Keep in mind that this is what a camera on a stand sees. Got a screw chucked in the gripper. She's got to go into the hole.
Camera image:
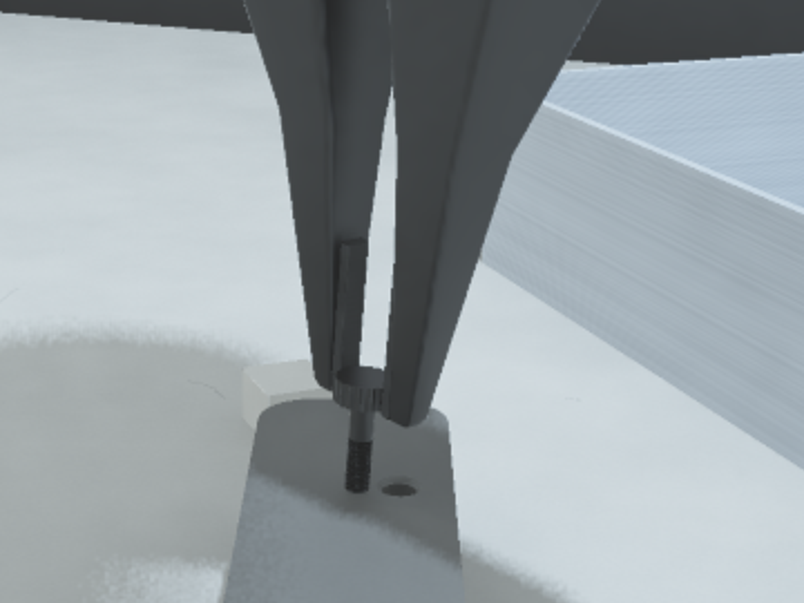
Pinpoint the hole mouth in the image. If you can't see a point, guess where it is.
(399, 486)
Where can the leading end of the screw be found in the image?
(356, 488)
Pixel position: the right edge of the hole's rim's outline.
(417, 486)
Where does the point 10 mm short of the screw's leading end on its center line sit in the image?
(361, 430)
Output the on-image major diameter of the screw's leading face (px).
25
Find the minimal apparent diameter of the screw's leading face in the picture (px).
11
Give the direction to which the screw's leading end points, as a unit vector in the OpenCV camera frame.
[-0.06, 0.93, 0.36]
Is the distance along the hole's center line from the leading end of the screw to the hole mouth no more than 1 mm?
Yes
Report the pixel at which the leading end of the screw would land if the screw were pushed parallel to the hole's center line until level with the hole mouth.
(356, 490)
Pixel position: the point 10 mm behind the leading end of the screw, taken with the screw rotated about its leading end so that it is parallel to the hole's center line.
(357, 429)
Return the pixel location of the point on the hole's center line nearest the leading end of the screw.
(399, 484)
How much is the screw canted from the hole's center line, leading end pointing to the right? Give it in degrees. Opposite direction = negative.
-3.5
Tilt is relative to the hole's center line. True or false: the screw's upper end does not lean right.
false
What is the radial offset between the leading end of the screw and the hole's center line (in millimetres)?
6.9
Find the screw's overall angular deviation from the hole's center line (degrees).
3.5
